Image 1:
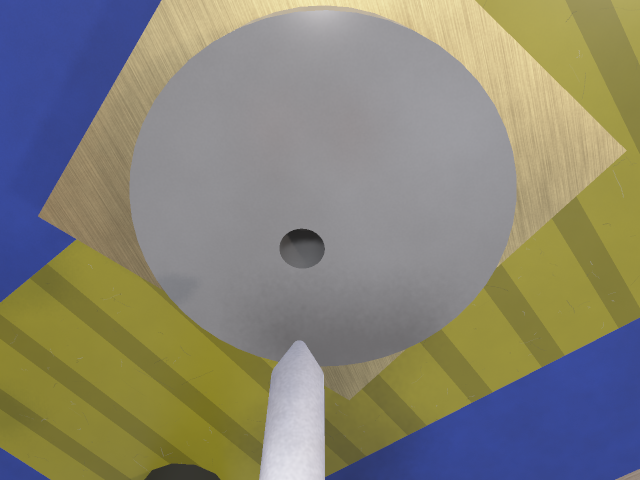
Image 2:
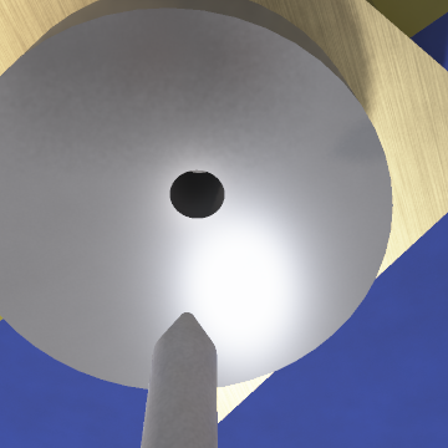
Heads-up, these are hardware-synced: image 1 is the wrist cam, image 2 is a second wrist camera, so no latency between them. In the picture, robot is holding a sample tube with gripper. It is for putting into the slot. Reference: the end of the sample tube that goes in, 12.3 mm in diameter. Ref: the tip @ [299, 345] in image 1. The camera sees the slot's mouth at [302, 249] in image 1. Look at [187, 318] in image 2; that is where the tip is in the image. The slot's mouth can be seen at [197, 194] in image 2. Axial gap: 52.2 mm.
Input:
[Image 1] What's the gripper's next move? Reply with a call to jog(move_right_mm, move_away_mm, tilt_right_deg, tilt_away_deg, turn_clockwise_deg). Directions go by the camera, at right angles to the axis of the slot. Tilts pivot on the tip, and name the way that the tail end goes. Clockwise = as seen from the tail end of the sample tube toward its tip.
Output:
jog(-0.9, 1.1, 0, -2, 0)
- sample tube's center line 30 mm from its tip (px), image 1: [293, 447]
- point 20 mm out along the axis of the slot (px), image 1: [300, 279]
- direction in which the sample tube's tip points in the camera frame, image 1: [0.00, -0.50, 0.87]
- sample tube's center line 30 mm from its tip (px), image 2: [180, 433]
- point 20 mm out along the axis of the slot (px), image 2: [195, 232]
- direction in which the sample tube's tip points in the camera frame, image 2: [0.00, -0.38, 0.93]
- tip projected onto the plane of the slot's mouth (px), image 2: [193, 198]
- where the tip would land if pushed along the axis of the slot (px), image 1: [305, 246]
